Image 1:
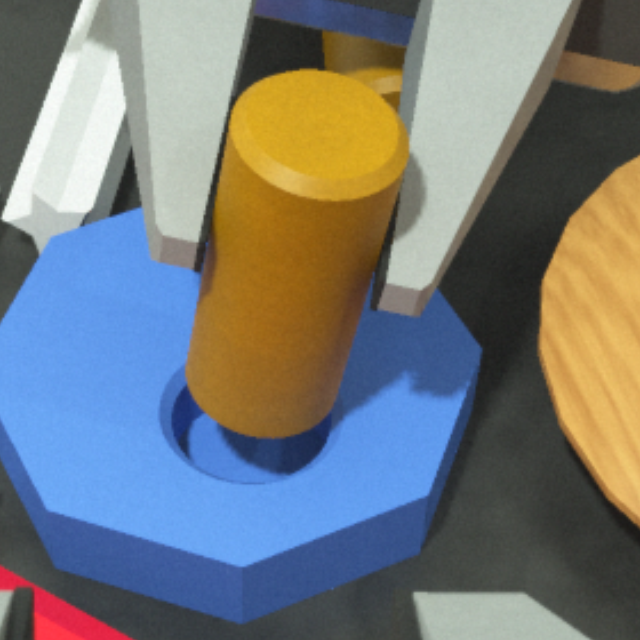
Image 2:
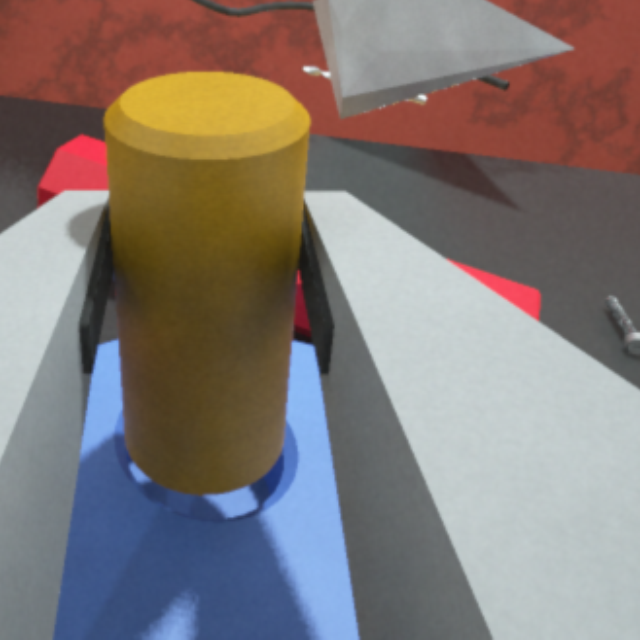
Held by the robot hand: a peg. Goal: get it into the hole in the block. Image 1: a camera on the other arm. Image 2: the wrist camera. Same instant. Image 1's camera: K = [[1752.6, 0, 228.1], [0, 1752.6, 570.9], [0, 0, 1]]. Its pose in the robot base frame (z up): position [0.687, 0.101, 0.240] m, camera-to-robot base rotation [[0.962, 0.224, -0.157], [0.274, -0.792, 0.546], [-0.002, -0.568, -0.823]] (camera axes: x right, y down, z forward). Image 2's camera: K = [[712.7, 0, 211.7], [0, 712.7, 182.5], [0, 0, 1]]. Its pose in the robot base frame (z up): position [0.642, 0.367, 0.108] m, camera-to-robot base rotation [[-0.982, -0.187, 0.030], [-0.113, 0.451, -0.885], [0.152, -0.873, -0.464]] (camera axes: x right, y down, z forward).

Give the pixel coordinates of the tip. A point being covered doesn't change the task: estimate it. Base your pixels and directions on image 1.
[260, 384]
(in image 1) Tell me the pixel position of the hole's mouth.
[251, 411]
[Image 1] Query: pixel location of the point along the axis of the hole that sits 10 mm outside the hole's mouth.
[252, 371]
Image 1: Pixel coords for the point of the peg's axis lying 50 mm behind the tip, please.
[313, 161]
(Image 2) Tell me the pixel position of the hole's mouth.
[207, 439]
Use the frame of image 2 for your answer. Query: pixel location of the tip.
[204, 436]
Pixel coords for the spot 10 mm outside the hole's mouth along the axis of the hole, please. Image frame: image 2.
[216, 394]
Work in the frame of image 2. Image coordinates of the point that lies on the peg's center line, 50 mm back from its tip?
[206, 152]
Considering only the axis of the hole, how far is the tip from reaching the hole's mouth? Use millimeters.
3.7 mm
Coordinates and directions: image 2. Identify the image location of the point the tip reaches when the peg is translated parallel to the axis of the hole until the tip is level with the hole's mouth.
[201, 452]
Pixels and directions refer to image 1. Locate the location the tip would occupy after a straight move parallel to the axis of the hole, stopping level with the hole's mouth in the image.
[259, 398]
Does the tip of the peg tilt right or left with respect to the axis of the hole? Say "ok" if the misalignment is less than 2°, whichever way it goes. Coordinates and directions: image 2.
Right
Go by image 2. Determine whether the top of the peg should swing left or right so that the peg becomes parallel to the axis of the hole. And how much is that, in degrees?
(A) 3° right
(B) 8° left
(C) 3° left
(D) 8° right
D
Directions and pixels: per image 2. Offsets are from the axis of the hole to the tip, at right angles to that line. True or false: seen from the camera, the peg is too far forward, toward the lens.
True
